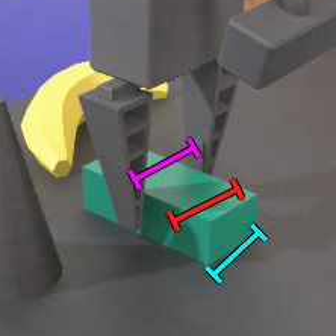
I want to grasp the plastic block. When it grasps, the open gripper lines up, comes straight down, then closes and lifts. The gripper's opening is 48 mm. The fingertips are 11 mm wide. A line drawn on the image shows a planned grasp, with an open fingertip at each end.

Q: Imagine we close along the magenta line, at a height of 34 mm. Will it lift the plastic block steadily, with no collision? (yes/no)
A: no
